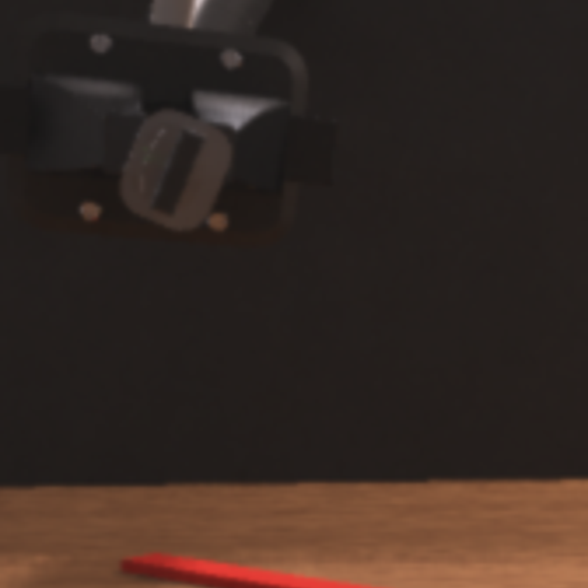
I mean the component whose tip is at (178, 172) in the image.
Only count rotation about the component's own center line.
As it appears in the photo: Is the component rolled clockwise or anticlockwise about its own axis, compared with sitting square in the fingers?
clockwise
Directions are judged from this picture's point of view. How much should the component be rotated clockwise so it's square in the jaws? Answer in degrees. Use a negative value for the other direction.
-18
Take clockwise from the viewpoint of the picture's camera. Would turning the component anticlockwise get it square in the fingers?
yes
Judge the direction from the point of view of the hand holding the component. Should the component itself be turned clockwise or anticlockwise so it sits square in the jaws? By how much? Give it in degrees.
clockwise, 18°
